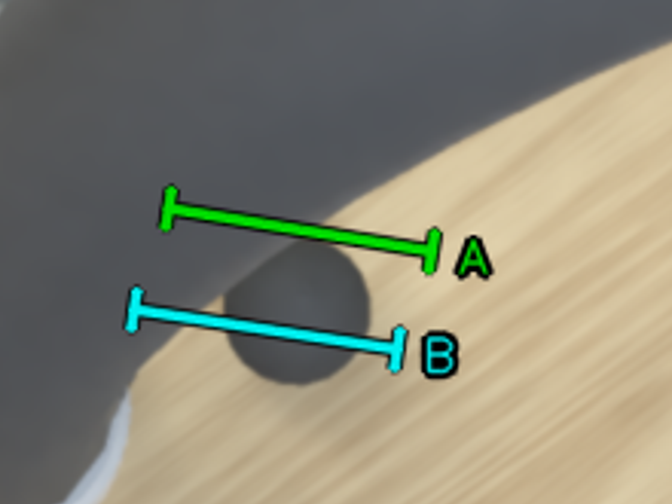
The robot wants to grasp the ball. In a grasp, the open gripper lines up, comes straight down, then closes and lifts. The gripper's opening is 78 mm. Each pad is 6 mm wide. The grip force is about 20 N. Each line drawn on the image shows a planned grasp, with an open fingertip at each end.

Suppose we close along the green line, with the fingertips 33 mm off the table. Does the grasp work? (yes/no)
no
